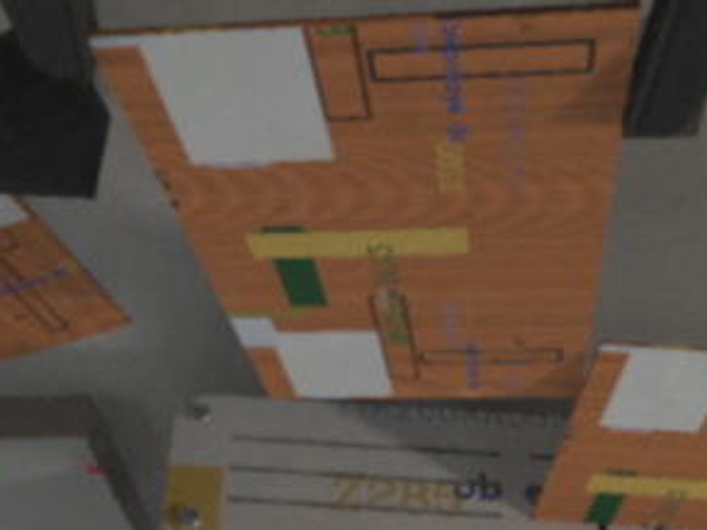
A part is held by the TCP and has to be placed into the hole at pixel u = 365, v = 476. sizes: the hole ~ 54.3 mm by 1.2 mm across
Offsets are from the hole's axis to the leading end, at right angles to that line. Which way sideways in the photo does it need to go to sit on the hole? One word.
left
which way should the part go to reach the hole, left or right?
left
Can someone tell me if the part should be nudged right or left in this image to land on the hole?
It should be nudged left.
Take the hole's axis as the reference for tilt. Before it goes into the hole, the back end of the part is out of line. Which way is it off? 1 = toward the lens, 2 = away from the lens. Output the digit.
1
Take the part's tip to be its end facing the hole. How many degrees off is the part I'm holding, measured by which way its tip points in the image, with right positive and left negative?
9°
